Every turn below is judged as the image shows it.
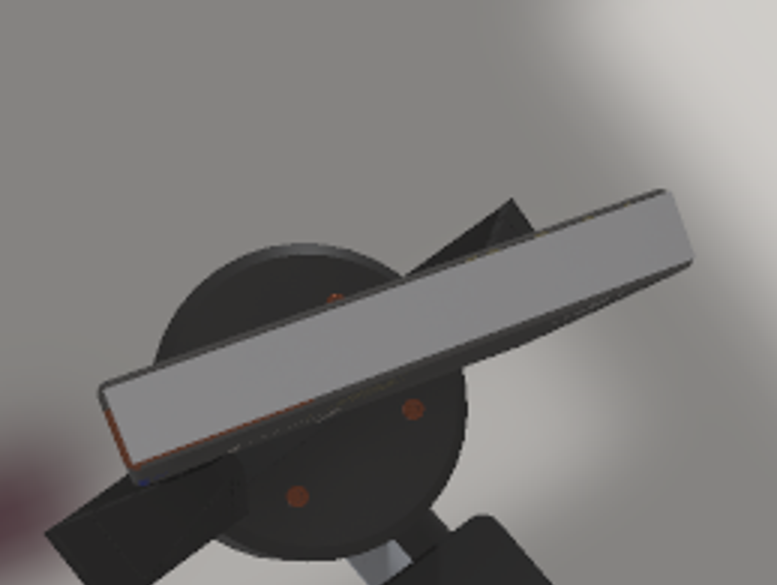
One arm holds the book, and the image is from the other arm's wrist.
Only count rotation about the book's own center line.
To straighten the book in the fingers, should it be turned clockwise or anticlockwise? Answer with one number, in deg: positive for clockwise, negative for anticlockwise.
-16
